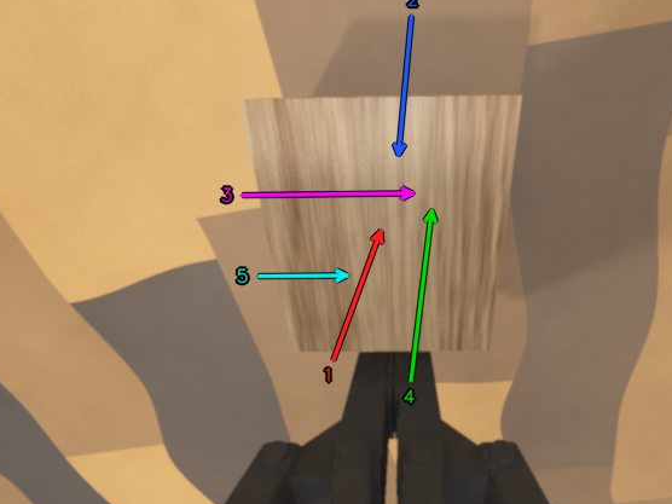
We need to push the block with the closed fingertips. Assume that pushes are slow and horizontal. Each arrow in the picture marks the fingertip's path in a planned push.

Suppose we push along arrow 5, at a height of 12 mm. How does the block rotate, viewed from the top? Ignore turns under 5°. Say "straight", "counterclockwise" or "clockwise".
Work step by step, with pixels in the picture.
The push goes from [259, 276] to [346, 275].
In the picture, it goes mostly right.
The center of mass is at [391, 210]. Projected to the push's height, it's at [393, 197].
The push's line passes below the center of mass.
Pushing right, below the center of mass, turns it counterclockwise.
Answer: counterclockwise
